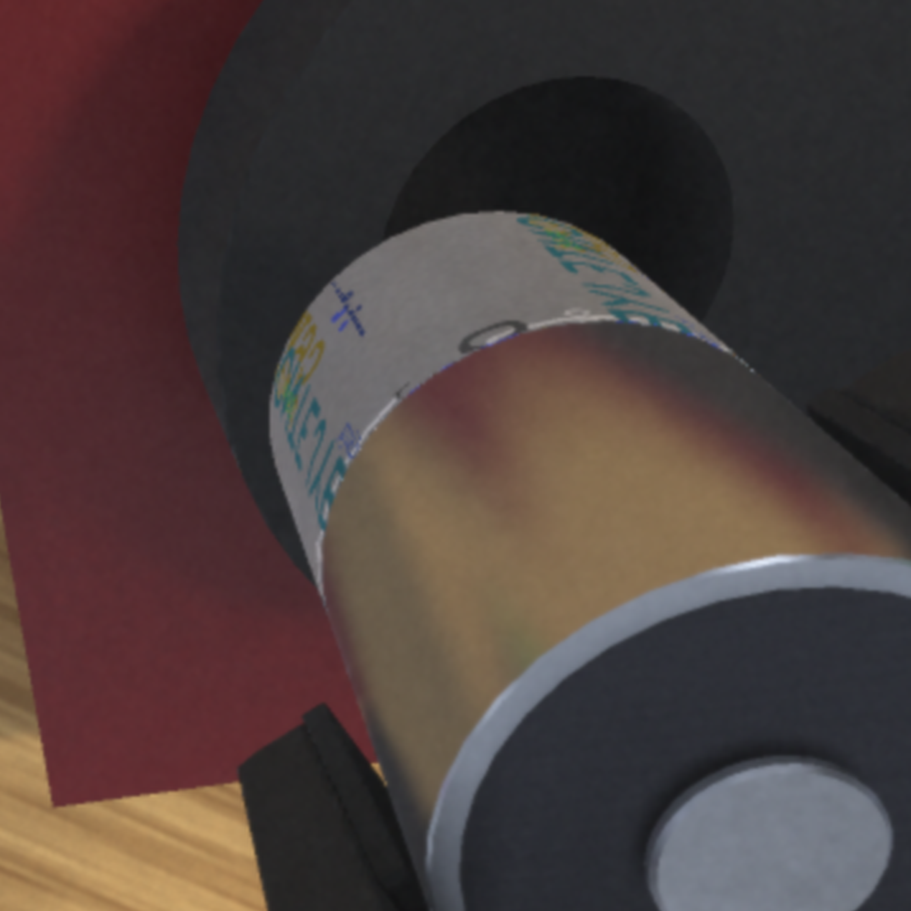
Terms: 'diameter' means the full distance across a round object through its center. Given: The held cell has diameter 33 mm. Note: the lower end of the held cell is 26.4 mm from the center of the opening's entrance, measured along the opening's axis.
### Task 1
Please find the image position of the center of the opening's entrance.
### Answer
(554, 255)
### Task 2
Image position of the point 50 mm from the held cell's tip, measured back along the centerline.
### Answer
(682, 728)
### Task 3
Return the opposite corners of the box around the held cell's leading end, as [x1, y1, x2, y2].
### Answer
[269, 210, 670, 577]
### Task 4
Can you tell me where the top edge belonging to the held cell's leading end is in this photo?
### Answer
(499, 210)
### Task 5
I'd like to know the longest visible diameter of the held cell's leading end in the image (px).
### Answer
414 px
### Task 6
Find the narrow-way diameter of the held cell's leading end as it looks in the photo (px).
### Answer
351 px
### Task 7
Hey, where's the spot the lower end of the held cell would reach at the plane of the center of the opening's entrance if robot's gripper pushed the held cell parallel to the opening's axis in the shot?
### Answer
(391, 313)
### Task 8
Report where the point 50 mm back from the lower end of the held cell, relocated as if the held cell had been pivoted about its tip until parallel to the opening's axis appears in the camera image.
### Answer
(719, 706)
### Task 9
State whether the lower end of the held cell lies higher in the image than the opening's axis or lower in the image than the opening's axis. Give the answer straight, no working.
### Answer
Lower
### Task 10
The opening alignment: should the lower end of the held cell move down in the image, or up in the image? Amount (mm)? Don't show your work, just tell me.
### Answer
Up, 5.9 mm
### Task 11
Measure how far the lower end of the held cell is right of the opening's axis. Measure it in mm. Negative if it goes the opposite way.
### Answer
-15.0
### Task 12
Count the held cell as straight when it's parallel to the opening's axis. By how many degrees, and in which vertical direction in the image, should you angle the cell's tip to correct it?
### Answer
2° down
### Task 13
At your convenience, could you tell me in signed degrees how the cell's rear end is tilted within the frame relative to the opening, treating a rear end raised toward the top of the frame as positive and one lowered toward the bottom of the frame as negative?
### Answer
-2°
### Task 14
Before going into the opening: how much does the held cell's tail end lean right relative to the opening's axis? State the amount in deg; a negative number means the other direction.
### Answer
-2
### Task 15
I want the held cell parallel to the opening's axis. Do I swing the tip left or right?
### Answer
Left
